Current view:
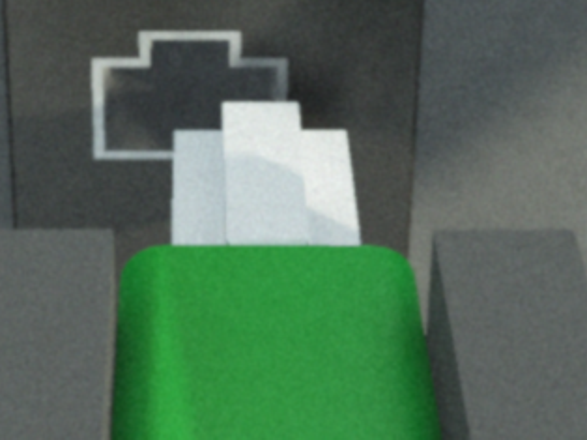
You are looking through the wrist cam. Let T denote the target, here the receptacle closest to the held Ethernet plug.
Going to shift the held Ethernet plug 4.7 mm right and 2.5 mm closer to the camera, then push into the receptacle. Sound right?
Not yet. That move goes the wrong way. Tilt the held Ethernet plug's back end 3° farther from the camera, pivoting on its tip. Shift the held Ethernet plug 4.7 mm left and 2.5 mm closer to the camera. Then slide it straight in.
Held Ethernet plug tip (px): (259, 169)
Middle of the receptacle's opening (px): (189, 108)
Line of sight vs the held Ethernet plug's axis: 35°
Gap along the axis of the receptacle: 3.7 mm
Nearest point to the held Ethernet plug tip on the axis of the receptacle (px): (189, 141)
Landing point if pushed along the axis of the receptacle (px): (257, 136)
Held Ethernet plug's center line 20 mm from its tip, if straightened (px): (270, 385)
